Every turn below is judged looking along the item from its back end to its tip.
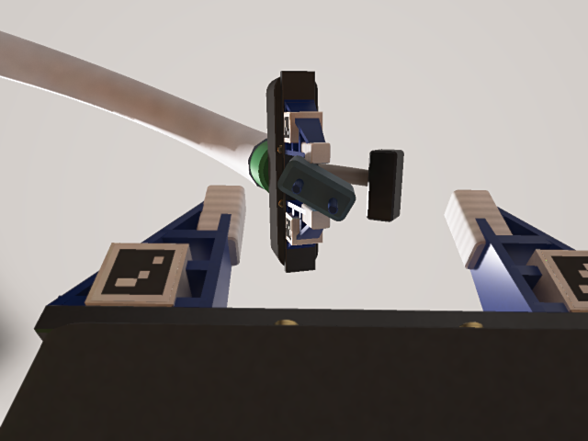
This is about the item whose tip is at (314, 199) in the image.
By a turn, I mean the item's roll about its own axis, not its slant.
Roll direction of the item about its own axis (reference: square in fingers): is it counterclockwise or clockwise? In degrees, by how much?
counterclockwise, 30°
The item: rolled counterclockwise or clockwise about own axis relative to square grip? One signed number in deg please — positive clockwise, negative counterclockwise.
-30
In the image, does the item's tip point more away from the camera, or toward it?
toward
